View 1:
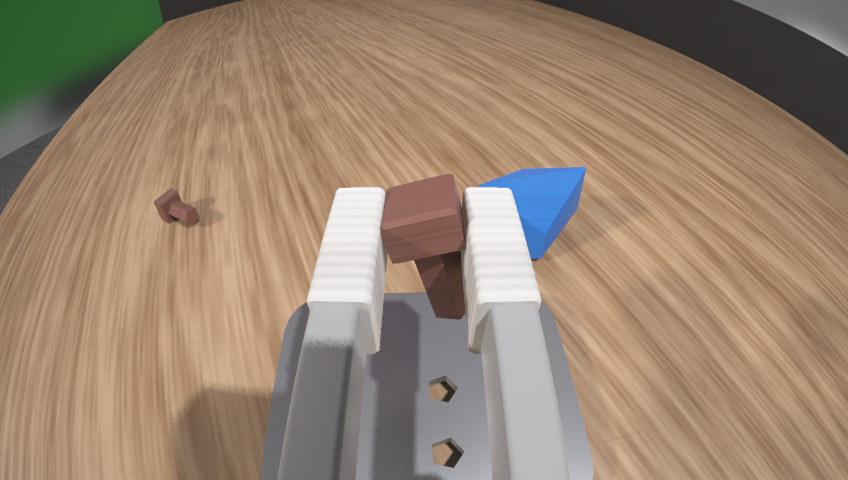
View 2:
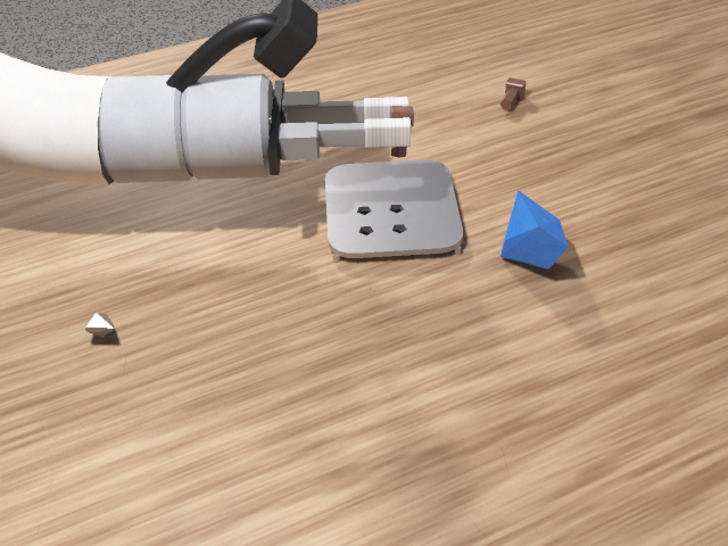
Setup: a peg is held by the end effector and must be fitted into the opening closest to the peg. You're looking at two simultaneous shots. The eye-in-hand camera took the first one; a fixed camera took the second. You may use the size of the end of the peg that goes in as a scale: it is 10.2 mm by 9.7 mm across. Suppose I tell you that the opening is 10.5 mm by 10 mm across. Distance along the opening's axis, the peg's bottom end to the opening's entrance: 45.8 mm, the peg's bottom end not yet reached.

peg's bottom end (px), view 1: (453, 305)
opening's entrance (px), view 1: (442, 388)
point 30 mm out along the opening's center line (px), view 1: (446, 343)
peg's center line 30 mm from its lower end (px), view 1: (420, 206)
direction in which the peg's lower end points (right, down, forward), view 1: [0.27, 0.77, 0.58]
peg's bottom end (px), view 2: (398, 155)
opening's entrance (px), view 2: (396, 208)
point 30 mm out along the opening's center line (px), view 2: (396, 173)
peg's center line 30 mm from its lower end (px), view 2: (402, 112)
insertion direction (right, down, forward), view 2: [0.03, 0.75, 0.66]
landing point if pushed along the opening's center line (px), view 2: (398, 209)
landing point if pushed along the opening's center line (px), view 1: (445, 385)
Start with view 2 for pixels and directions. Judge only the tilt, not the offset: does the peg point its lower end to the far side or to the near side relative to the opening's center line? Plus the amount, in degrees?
near side, 16°
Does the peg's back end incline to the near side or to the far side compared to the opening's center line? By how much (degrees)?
far side, 16°
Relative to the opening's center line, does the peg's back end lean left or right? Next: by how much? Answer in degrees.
right, 5°
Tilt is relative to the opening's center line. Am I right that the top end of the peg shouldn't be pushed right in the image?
Yes
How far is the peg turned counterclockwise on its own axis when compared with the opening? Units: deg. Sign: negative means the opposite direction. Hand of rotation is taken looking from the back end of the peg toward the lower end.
-3
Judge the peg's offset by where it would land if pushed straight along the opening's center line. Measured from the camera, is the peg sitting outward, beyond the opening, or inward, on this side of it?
Inward
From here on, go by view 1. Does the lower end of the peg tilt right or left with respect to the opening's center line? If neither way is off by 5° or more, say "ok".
right
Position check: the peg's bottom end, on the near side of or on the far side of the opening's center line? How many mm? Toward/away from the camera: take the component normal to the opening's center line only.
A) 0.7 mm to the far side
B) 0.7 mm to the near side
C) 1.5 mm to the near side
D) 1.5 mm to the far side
D
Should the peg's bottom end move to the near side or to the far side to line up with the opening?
near side
